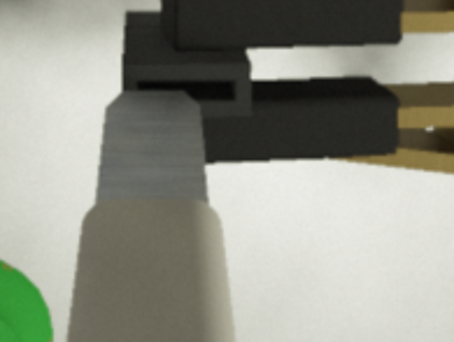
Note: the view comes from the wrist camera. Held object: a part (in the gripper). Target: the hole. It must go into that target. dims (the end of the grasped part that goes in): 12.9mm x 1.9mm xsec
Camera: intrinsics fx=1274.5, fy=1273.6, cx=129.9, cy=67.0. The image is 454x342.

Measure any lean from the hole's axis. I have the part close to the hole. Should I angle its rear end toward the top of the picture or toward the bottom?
Top
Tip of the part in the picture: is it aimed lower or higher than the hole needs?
higher
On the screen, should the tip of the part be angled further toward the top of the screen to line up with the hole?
No
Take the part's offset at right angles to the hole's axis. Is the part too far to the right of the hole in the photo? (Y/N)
N
